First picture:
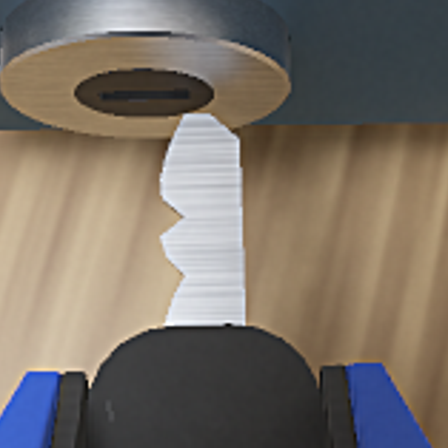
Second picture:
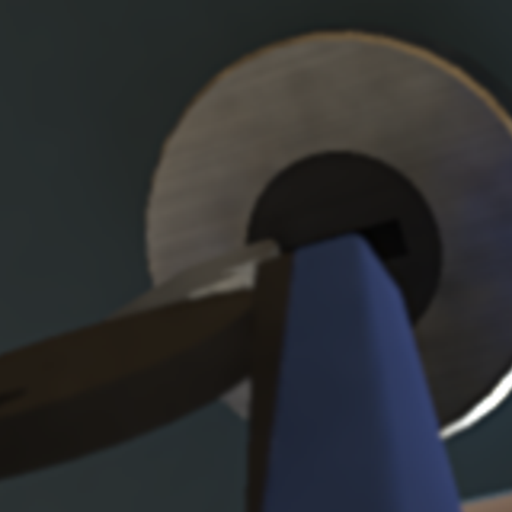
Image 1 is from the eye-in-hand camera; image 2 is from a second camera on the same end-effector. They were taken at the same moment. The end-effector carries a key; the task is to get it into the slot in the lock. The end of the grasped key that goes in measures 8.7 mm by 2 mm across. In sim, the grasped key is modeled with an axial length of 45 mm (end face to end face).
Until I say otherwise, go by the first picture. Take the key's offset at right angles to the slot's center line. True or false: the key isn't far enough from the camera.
False
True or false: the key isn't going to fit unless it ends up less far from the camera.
True
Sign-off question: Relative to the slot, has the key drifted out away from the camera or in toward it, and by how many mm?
Out away from the camera, 1.2 mm
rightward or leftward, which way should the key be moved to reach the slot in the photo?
leftward
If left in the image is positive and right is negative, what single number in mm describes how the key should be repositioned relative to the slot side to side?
+5.6 mm
